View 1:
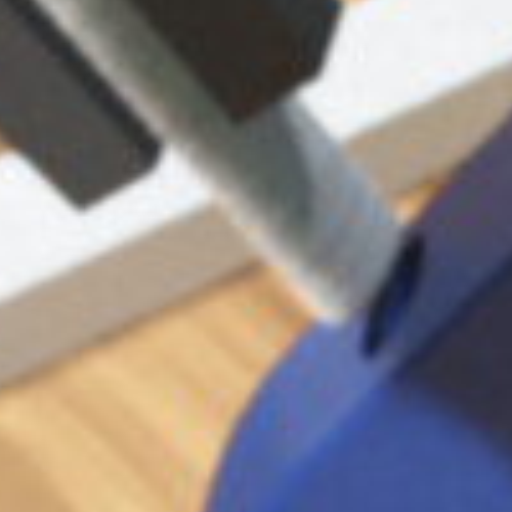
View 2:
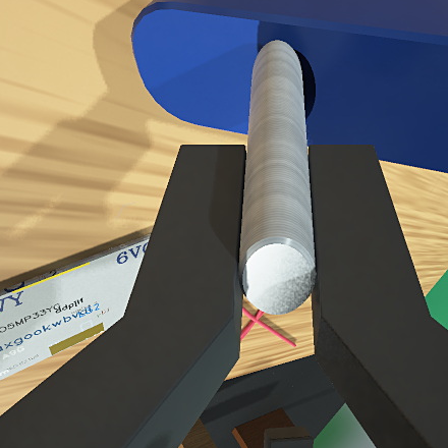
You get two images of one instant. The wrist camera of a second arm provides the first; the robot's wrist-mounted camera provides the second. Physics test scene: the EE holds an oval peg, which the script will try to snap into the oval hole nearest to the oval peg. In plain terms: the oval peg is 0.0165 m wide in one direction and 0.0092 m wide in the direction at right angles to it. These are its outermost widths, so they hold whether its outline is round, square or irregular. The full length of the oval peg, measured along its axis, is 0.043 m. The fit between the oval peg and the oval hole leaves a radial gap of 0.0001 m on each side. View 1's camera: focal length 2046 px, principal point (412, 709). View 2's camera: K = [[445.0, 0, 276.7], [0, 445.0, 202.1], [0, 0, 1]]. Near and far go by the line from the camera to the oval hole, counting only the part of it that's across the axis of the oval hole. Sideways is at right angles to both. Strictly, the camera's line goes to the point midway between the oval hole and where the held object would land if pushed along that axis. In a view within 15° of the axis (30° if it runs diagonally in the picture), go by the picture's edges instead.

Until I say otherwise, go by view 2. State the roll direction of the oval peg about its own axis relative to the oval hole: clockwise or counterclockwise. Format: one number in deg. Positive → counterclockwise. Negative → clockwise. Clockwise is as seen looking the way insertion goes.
-1
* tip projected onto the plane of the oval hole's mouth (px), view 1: (387, 286)
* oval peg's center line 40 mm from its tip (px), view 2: (277, 262)
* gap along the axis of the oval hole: 3 mm
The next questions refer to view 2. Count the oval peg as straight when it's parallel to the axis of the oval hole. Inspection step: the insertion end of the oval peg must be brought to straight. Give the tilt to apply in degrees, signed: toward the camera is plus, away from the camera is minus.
8°
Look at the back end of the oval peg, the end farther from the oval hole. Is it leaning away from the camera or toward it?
Toward it
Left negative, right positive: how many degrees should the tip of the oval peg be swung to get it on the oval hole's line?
16°
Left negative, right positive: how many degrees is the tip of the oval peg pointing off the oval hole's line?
-16°
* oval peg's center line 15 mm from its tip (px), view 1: (262, 152)
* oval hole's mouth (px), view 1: (393, 296)
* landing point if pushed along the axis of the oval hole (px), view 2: (281, 72)
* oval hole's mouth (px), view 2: (291, 89)
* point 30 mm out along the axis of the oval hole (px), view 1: (117, 108)
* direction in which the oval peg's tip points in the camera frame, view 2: [0.00, -0.74, 0.67]
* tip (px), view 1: (362, 270)
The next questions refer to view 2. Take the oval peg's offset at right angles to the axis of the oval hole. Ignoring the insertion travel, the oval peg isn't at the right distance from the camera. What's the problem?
It's too close to the camera.
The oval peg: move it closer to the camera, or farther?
Farther
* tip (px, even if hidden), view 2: (277, 81)
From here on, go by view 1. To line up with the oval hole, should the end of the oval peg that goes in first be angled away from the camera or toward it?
toward
